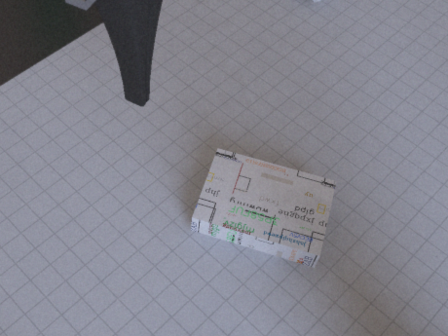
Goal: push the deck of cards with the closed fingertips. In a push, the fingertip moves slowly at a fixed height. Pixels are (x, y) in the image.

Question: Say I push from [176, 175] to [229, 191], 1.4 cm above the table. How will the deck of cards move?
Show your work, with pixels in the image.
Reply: In the image, it goes mostly right.
The center of mass is at [263, 205].
The push's line passes through the center of mass.
Pushing right, through the center of mass, slides it with almost no turn.
Answer: It slides along with almost no turn.
